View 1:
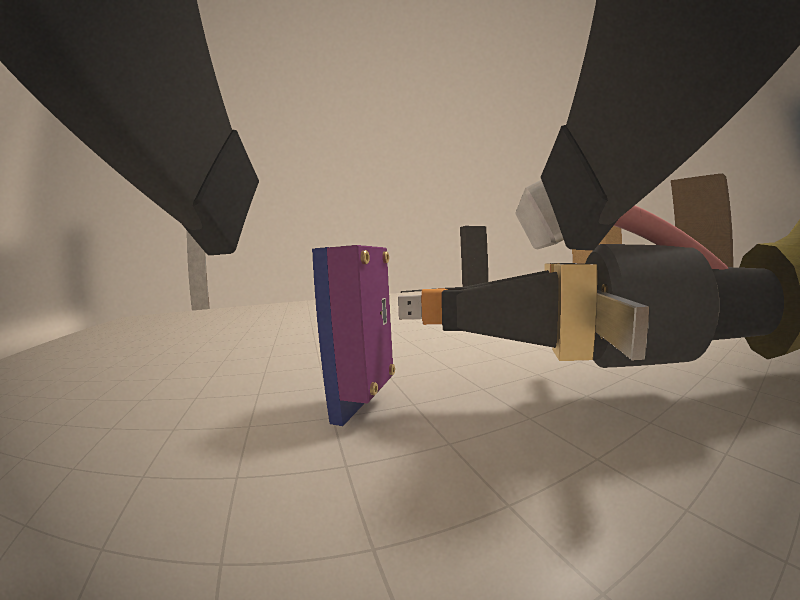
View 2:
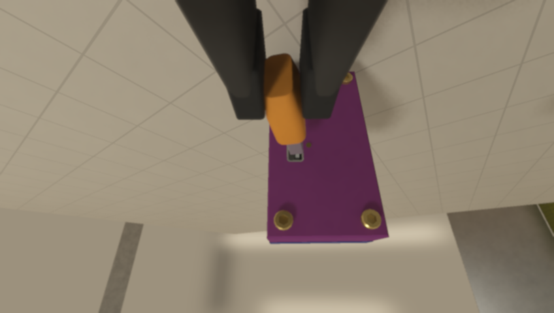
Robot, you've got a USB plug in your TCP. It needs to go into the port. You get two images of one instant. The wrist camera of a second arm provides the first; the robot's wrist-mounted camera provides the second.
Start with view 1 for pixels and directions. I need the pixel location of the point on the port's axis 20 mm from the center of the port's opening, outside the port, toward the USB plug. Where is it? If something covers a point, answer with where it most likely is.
[421, 311]
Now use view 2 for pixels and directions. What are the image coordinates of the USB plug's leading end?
[296, 139]
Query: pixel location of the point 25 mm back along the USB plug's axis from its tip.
[281, 88]
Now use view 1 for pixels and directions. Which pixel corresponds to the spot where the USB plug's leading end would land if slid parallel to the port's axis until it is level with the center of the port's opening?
[384, 307]
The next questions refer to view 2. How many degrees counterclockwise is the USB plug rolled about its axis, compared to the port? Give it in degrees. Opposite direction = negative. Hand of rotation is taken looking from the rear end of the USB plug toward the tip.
0
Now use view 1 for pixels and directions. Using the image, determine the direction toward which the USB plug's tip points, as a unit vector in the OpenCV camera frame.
[-0.99, 0.03, 0.11]
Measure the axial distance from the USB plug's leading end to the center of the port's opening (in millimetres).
8.1 mm
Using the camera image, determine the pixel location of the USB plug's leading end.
[398, 307]
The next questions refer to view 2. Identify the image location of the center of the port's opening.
[294, 145]
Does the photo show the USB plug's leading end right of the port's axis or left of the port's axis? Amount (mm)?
Right, 0.3 mm
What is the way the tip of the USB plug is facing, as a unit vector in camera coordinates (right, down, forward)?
[0.20, 0.43, 0.88]
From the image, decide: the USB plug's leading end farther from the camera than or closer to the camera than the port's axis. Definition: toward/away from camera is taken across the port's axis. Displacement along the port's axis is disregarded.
Closer
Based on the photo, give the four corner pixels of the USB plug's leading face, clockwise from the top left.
[289, 125], [301, 123], [303, 153], [290, 155]
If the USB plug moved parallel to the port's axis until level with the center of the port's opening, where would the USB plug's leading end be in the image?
[295, 149]
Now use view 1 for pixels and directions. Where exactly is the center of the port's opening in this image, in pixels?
[384, 311]
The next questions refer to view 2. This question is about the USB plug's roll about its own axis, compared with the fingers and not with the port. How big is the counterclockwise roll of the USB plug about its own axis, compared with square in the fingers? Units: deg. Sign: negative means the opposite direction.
0
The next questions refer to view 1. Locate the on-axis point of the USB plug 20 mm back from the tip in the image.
[437, 306]
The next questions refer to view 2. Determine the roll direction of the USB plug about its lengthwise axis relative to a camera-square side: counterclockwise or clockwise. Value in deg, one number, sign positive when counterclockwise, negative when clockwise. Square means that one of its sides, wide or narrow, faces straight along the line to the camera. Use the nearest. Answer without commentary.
-12
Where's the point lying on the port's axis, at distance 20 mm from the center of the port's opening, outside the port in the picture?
[297, 113]
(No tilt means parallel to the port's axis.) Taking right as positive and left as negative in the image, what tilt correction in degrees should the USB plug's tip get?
-11°
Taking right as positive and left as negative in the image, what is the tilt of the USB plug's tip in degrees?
11°
